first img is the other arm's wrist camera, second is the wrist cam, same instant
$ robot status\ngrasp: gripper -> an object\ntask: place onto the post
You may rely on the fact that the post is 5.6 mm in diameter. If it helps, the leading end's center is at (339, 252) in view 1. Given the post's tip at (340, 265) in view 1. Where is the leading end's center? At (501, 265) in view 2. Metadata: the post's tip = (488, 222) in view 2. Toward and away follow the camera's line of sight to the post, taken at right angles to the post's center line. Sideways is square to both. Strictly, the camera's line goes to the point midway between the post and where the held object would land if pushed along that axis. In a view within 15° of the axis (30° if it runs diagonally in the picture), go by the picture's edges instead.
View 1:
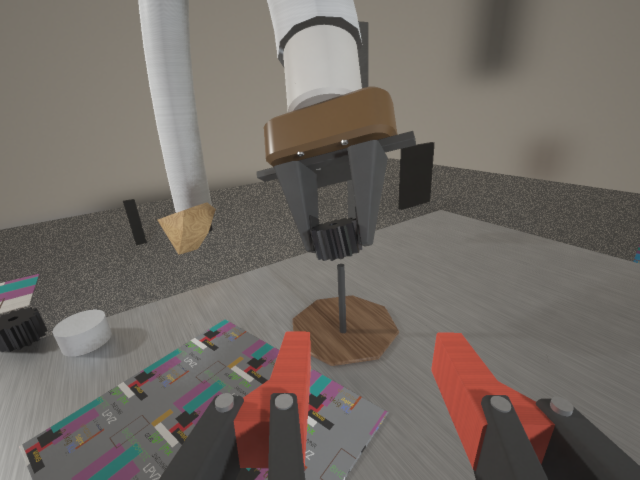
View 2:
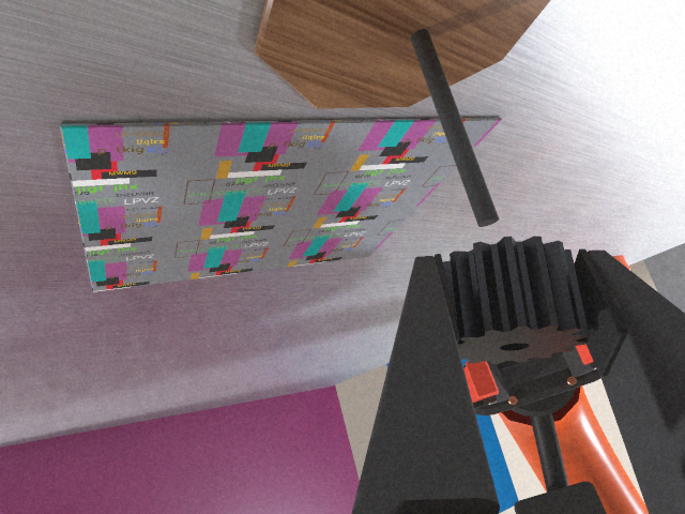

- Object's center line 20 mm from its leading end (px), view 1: (333, 226)
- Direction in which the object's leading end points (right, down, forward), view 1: [0.24, 0.95, 0.22]
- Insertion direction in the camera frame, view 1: [0.06, 0.92, 0.39]
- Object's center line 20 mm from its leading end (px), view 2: (513, 341)
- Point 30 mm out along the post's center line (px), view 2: (529, 332)
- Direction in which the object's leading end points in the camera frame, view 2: [-0.03, -0.91, 0.40]
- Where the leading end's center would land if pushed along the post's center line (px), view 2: (486, 225)
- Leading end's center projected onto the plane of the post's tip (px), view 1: (340, 266)
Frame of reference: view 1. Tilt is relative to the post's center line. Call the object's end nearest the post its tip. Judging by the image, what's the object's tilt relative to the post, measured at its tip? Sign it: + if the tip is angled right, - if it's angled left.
11°
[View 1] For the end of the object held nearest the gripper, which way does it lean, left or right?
left
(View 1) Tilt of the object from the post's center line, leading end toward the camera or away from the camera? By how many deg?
Toward, 10 degrees
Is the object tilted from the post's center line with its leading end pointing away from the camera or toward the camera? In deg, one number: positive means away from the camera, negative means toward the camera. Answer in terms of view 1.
-10
